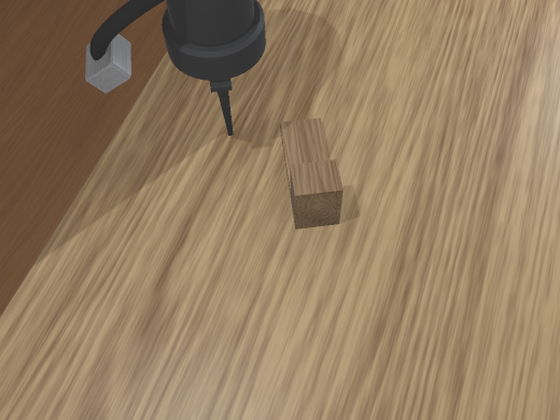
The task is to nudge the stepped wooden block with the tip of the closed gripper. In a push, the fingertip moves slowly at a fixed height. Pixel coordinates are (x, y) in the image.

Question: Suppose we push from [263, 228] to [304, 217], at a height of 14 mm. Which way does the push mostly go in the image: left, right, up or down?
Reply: right

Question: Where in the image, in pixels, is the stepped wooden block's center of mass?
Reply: [312, 182]

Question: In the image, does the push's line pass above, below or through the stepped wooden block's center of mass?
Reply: Below it

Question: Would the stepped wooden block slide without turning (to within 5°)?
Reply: No.
